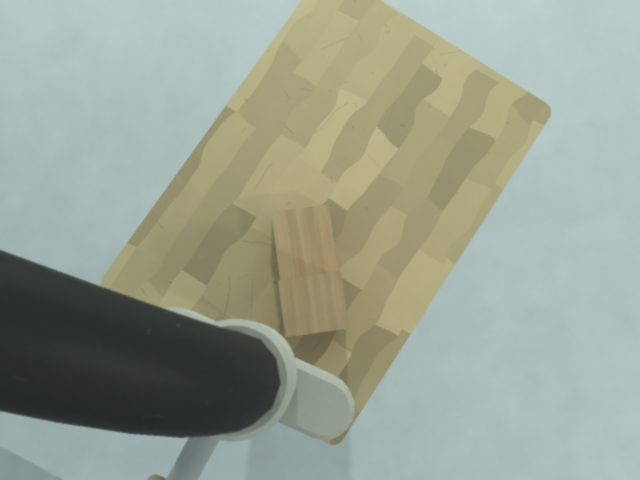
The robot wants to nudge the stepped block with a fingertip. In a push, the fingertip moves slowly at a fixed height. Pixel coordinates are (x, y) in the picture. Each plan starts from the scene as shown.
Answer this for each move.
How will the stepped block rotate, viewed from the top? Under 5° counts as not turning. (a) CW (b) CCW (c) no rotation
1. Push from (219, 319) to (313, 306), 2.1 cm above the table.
b
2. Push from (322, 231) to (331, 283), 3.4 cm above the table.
a
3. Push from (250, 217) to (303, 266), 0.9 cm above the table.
a
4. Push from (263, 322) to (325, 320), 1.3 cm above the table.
b
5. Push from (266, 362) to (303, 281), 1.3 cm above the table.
c
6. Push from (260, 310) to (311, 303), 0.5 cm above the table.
b
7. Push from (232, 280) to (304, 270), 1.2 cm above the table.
a
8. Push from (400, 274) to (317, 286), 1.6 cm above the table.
c
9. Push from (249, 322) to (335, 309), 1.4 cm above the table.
b
